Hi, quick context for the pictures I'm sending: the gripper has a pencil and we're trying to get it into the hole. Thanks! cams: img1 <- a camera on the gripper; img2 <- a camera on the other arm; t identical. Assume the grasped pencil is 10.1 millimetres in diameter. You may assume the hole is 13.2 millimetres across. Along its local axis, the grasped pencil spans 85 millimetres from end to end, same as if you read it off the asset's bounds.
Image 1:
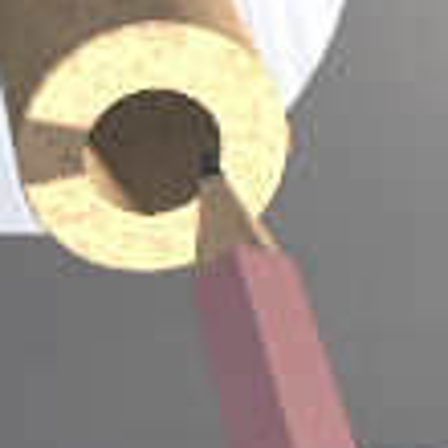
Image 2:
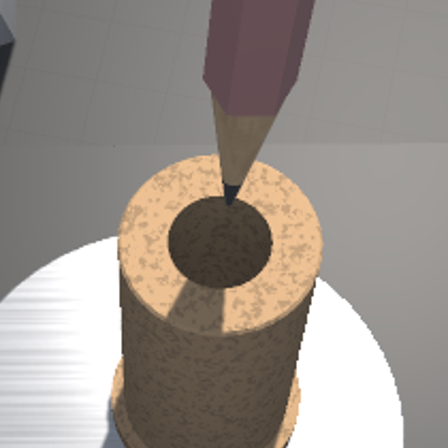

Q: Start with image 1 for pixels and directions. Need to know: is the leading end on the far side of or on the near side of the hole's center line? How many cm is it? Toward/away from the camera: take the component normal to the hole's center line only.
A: far side, 0.16 cm
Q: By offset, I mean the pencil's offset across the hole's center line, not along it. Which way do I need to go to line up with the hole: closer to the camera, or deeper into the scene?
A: Closer to the camera.
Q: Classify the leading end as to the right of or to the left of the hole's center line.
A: right
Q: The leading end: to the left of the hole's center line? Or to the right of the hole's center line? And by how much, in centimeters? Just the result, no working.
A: right, 0.45 cm
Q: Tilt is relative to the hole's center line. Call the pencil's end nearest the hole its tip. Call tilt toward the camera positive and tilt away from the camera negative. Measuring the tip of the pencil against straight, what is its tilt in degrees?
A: +2°
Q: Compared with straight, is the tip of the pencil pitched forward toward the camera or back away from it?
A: The tip is pitched forward toward the camera.
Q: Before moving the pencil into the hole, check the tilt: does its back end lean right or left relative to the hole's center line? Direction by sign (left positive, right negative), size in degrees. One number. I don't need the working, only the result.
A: +3
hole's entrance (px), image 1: (153, 152)
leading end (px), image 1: (206, 157)
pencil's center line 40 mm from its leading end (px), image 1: (278, 410)
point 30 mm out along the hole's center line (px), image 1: (208, 315)
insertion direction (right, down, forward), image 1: [-0.13, -0.51, 0.85]
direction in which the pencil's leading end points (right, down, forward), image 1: [-0.10, -0.55, 0.83]
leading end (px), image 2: (229, 201)
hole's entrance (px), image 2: (220, 241)
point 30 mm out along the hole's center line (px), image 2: (235, 78)
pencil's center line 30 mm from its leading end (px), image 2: (256, 39)
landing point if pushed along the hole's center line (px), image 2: (228, 209)
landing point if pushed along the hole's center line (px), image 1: (203, 150)
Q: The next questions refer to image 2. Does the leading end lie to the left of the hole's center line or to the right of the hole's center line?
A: right
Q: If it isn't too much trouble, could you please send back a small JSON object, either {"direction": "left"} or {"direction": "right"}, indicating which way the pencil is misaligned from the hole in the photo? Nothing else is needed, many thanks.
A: {"direction": "right"}
